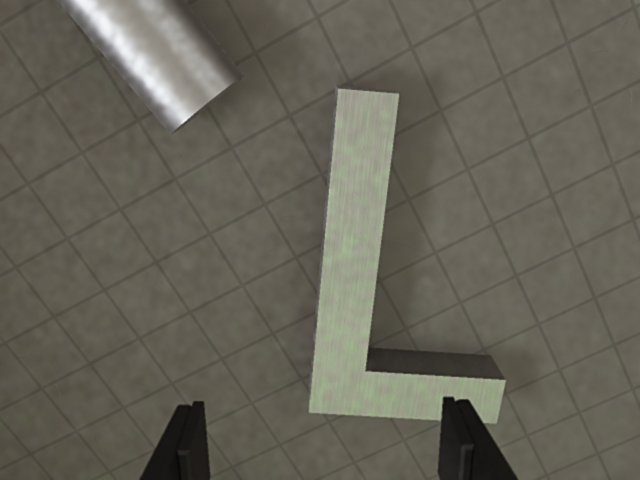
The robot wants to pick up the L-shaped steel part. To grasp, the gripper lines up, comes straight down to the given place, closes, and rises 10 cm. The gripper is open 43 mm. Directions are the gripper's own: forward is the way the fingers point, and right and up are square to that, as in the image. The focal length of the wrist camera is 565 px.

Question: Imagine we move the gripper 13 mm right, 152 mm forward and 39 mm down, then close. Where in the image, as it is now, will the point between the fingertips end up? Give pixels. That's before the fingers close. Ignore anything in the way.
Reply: (343, 294)

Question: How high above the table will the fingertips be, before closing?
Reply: 8 mm

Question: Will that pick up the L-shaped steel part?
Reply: Yes.

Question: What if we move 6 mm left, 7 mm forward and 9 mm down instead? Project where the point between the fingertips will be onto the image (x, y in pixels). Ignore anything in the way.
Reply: (293, 450)

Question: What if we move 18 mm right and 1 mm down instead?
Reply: (422, 440)
